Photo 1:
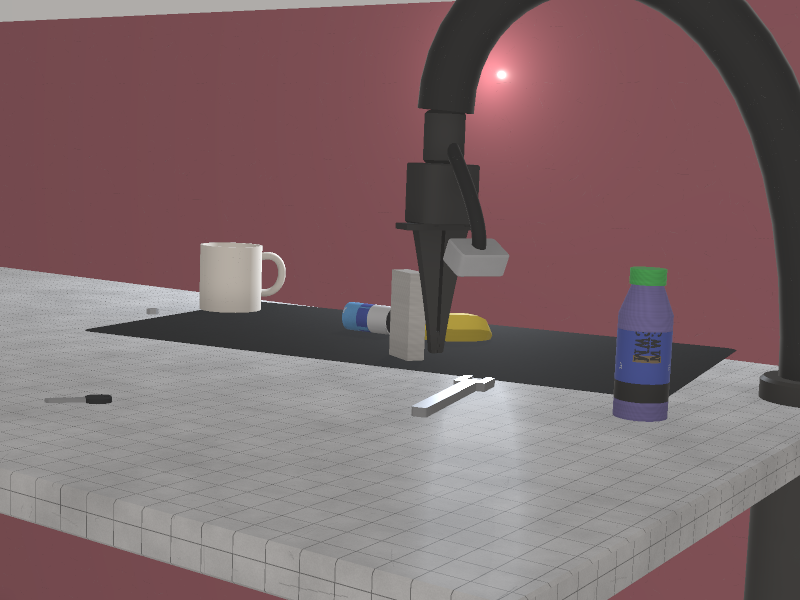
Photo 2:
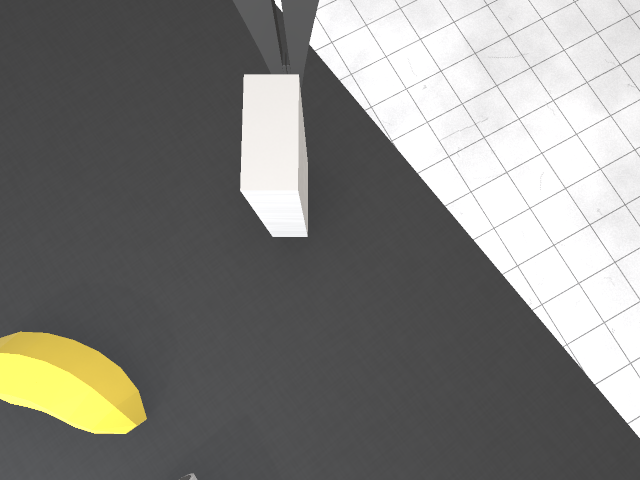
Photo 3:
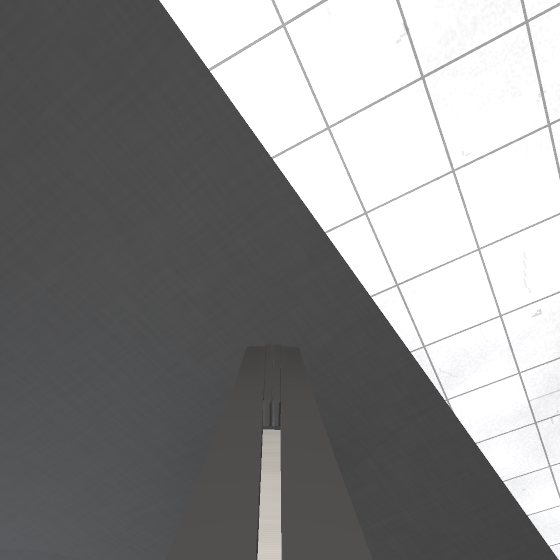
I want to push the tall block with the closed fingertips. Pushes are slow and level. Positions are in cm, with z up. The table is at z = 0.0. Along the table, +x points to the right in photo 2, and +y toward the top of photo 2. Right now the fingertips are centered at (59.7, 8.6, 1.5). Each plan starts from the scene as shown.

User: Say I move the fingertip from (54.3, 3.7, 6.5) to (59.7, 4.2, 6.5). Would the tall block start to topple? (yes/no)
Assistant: yes

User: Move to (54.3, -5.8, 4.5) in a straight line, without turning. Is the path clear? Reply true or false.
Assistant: false
